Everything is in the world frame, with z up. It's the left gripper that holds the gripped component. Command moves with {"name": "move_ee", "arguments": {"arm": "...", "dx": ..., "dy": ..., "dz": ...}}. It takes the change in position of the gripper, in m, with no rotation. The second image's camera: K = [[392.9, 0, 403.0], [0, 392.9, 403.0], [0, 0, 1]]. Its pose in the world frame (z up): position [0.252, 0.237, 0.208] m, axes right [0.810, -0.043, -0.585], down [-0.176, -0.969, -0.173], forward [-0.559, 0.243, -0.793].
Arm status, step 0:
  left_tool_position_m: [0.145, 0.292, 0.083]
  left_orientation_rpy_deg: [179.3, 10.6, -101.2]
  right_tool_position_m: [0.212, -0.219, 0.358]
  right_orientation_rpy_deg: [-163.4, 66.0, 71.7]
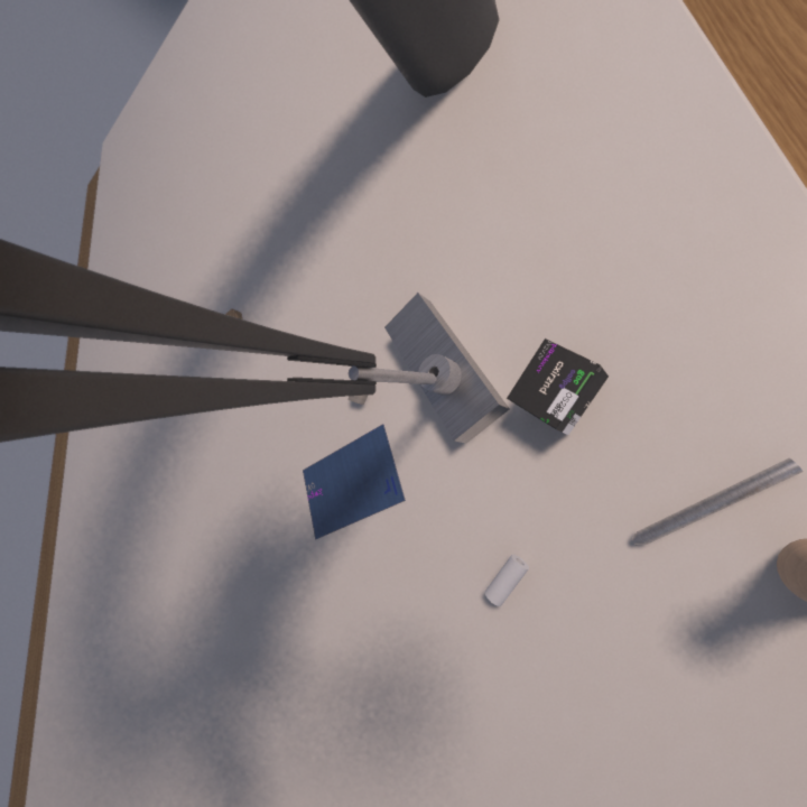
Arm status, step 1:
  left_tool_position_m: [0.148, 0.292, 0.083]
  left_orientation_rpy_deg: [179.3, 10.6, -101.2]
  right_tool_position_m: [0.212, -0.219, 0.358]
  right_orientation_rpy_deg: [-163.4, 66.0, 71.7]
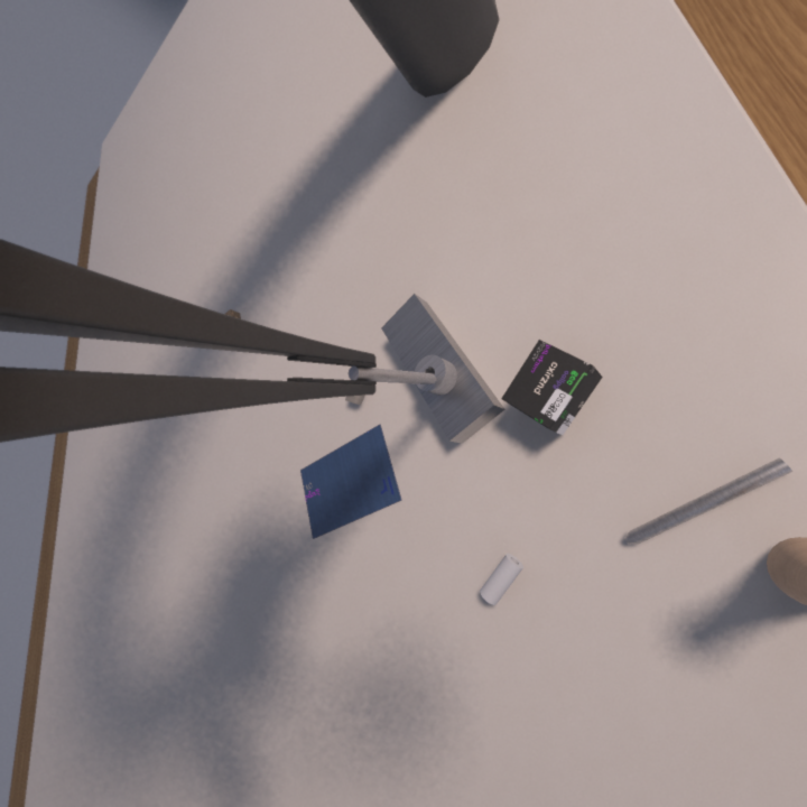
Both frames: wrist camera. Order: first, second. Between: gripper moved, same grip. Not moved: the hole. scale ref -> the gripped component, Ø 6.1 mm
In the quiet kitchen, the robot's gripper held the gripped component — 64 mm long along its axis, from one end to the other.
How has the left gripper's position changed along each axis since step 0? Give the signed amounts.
[0.003, 0.000, 0.000]
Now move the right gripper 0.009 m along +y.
{"name": "move_ee", "arguments": {"arm": "right", "dx": 0.000, "dy": 0.009, "dz": 0.000}}
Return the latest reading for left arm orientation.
[179.3, 10.6, -101.2]
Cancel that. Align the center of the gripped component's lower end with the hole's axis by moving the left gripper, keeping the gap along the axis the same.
{"name": "move_ee", "arguments": {"arm": "left", "dx": -0.004, "dy": 0.005, "dz": 0.000}}
